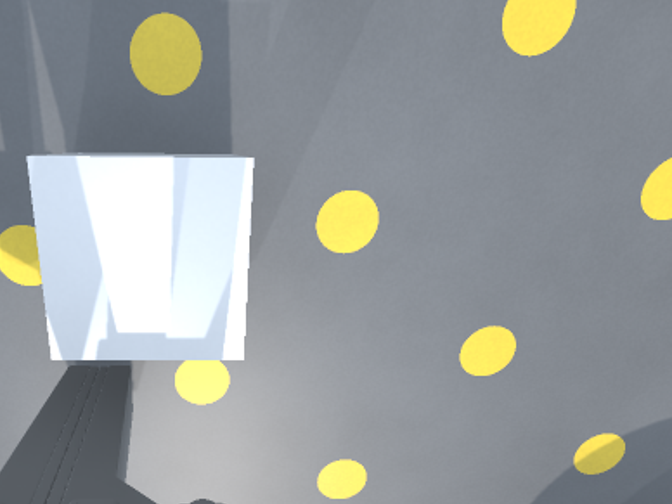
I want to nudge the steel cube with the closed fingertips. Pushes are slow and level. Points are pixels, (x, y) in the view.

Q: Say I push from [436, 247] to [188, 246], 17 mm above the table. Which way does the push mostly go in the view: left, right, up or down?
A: left

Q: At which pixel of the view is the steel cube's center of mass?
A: [152, 245]

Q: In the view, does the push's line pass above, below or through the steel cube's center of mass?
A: Through it

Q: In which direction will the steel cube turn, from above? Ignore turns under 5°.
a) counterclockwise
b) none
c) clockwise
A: b
